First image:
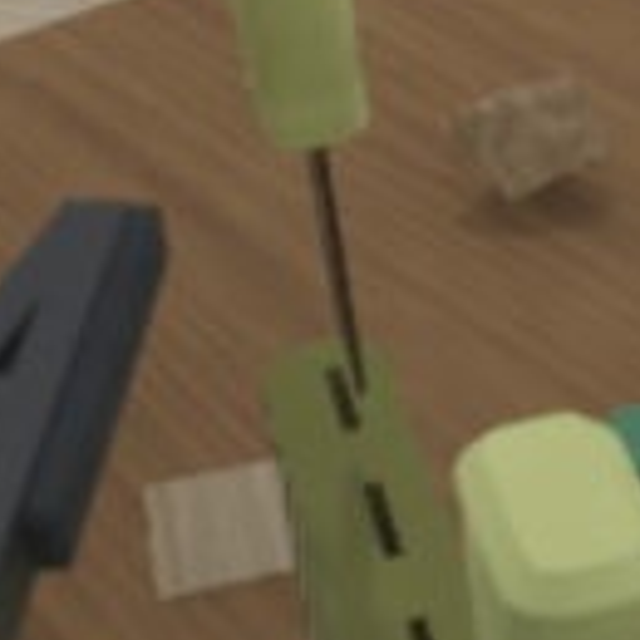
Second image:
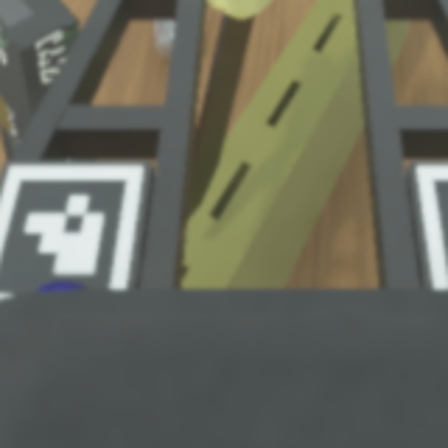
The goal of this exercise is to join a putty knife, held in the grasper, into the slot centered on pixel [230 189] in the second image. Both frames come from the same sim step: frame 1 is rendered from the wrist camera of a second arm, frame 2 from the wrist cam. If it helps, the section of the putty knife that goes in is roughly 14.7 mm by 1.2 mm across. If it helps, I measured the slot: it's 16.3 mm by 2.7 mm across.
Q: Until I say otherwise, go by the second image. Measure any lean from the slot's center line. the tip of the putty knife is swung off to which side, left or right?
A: left
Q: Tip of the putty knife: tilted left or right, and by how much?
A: Left by 10°
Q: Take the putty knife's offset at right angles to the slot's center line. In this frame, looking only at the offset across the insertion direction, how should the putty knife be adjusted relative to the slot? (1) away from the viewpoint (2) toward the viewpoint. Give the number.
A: 1
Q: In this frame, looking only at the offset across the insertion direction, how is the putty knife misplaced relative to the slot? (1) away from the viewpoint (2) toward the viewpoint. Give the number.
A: 2
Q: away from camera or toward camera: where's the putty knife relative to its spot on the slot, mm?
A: toward camera, 13 mm
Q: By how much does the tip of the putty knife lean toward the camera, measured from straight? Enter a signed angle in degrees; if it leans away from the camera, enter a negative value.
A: 13°
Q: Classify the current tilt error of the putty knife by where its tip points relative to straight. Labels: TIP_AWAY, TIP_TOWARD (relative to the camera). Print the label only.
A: TIP_TOWARD
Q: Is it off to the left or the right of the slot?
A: left
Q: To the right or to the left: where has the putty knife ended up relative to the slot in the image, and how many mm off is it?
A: To the left, 8 mm
